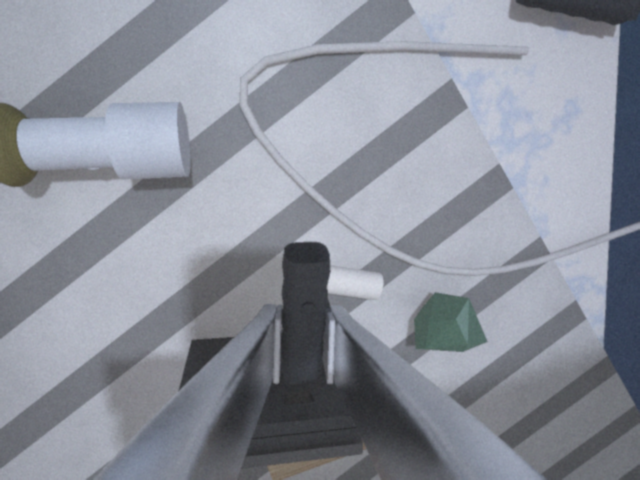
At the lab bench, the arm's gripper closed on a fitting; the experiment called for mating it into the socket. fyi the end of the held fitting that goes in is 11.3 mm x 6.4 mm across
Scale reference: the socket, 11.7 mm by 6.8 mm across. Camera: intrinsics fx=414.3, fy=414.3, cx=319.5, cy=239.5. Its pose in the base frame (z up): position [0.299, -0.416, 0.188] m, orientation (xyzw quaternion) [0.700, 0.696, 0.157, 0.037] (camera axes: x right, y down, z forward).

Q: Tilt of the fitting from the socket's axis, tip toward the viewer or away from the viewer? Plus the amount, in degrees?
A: Away, 15°
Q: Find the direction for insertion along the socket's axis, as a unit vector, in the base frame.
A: [1.00, 0.00, 0.00]
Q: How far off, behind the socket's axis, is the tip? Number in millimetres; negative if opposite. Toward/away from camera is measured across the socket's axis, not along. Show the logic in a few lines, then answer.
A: Tip at (300, 376), socket at (298, 397)
Gap along the axis ≈ 9.9 mm
Pushed straight in, it lands at (300, 399)
Its miss has a component of 2.2 px toward the viewer
Scale that way ≈ 1.68 px/mm
Offset = 2.2 / 1.68 = 1.3 mm
So: -1.3
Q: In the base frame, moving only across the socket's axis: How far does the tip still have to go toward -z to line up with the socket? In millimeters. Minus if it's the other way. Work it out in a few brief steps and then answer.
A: Move to the right ≈ -0.6 mm, along [0.00, 0.99, 0.12]
Move away from the viewer ≈ 1.3 mm, along [0.00, 0.12, -0.99]
z: -0.6 × 0.12 + 1.3 × -0.99 = -1.4 mm
So: 1.4
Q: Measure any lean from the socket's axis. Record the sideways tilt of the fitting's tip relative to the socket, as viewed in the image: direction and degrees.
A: Left, 2°
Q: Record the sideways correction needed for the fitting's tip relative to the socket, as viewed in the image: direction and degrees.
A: Right, 2°
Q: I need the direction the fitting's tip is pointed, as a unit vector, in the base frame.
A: [0.97, 0.00, -0.26]
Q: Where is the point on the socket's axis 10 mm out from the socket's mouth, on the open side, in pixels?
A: (298, 374)
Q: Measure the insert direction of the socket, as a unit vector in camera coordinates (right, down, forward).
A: [-0.02, 0.96, 0.27]
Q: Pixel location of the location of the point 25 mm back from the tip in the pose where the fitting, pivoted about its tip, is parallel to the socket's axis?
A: (300, 315)
